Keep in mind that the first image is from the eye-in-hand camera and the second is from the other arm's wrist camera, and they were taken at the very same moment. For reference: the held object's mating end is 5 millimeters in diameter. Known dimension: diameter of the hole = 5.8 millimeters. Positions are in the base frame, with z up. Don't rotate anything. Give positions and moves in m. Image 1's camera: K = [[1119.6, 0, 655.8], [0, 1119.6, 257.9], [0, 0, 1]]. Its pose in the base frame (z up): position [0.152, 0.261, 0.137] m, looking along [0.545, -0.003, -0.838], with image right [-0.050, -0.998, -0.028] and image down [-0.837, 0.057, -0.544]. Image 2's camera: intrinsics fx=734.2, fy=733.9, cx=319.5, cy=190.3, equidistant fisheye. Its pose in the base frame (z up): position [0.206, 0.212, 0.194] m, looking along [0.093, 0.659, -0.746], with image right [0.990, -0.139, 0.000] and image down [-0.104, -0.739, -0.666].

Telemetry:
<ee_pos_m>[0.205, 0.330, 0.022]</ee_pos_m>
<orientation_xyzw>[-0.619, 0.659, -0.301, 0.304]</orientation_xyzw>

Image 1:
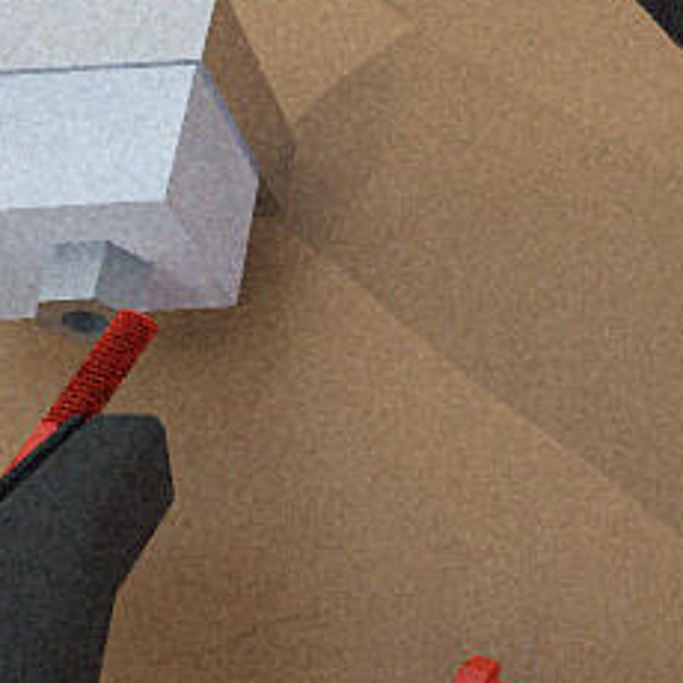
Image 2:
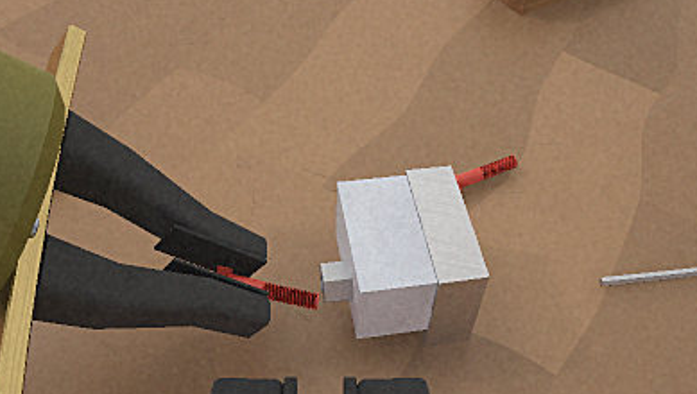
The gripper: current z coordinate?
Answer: 0.022 m
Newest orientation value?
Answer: [-0.619, 0.659, -0.301, 0.304]
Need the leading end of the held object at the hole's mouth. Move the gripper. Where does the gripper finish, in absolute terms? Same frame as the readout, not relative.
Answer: [0.207, 0.339, 0.018]
